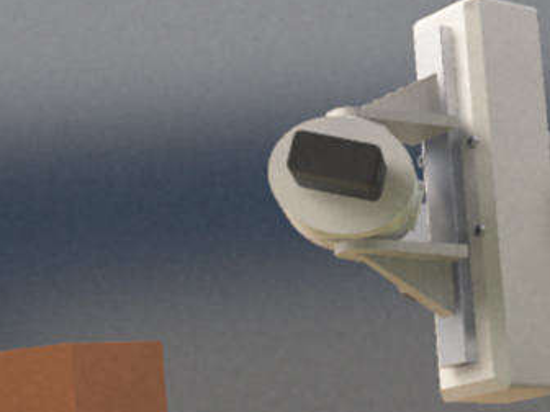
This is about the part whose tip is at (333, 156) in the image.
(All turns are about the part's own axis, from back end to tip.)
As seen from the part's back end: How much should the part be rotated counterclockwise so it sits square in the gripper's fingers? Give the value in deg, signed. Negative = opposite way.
-17

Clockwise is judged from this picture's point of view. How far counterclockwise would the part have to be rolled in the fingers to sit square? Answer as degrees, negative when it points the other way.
+17
